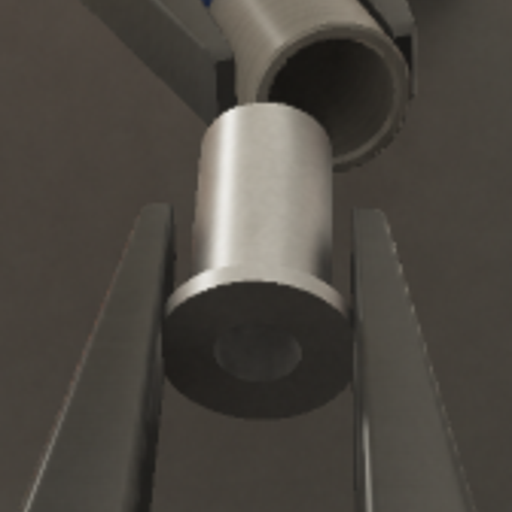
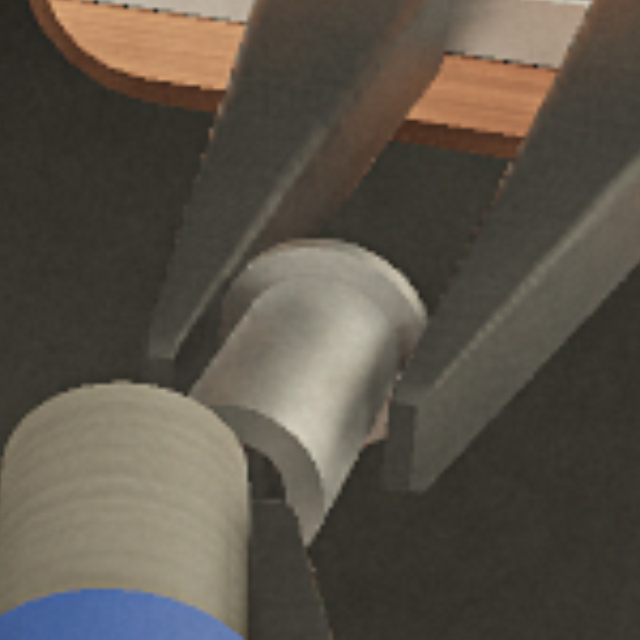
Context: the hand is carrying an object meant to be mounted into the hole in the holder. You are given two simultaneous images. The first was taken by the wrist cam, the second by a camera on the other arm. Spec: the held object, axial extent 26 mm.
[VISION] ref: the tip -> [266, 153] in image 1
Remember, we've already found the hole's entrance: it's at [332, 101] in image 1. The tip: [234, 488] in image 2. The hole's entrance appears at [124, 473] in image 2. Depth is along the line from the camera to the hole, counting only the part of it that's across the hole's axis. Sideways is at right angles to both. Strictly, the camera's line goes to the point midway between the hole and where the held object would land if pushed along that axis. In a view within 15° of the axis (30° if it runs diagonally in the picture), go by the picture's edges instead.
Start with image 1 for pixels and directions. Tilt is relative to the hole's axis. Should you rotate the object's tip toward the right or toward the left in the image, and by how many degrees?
Toward the left, 21°
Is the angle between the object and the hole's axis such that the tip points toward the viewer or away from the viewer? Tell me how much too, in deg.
4° toward
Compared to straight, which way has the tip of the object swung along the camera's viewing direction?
Toward the camera
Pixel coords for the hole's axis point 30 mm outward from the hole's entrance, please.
[437, 250]
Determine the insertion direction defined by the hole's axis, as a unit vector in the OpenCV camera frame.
[-0.23, -0.36, 0.90]
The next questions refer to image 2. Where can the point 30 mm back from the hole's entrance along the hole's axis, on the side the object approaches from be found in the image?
[140, 215]
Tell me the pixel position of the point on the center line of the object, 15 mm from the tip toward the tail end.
[290, 398]
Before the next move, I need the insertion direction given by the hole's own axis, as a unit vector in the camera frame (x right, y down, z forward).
[-0.04, 0.57, -0.82]
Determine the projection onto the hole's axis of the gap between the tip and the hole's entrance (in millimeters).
2.5
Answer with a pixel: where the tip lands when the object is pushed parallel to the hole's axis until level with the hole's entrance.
[234, 513]
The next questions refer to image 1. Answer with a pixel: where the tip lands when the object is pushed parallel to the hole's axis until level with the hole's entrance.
[260, 142]
